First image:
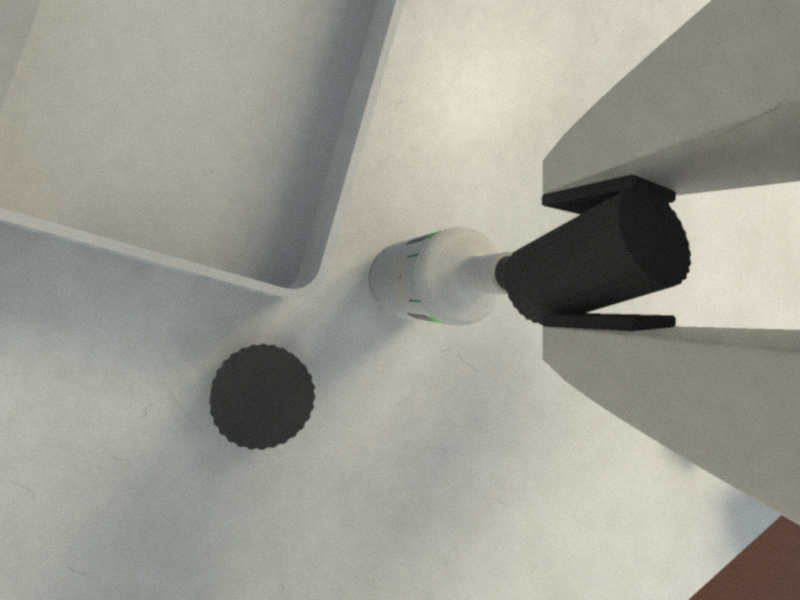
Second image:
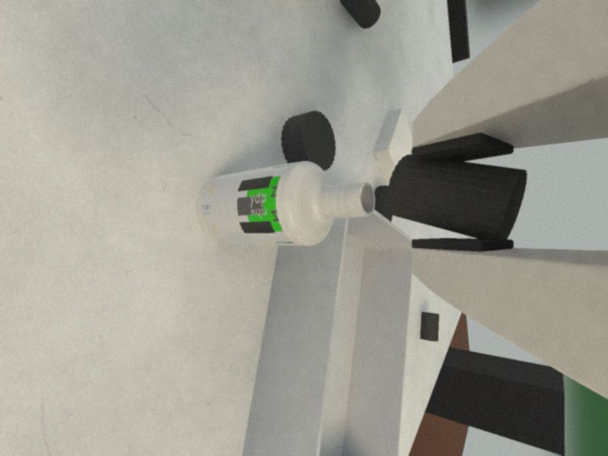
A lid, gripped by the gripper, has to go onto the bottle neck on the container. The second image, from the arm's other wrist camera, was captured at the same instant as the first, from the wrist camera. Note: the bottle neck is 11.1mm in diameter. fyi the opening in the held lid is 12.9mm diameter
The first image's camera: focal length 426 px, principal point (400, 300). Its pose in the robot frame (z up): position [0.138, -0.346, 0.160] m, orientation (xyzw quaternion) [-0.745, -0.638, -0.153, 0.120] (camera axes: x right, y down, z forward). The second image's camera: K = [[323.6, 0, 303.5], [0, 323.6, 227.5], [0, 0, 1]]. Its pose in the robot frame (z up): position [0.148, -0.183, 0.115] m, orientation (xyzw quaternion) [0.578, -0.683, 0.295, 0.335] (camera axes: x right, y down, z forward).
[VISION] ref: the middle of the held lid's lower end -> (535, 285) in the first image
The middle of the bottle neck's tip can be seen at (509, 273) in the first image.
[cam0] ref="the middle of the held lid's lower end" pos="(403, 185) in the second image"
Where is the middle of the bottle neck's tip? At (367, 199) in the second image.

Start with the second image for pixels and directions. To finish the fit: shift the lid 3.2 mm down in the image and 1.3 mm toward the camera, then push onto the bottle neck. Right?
No. Tilt the lid's tail end 16° up in the image and 6° away from the camera, pivoting on its leading end. Then make that move, and push it straight on.
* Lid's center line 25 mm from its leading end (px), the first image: (633, 244)
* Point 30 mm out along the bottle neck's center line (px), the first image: (606, 266)
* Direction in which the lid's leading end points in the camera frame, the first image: [-0.43, 0.27, 0.86]
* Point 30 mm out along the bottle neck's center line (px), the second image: (472, 191)
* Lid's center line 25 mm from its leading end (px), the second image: (494, 204)
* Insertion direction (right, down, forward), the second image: [-0.80, 0.02, 0.60]
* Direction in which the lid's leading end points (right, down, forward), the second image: [-0.73, -0.27, 0.63]
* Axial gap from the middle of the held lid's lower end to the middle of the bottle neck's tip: 11.1 mm
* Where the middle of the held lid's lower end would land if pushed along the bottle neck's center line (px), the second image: (369, 189)
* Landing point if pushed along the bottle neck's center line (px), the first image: (506, 286)

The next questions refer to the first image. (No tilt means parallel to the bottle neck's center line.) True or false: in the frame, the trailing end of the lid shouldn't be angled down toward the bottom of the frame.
False

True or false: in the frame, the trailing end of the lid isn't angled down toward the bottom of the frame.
True
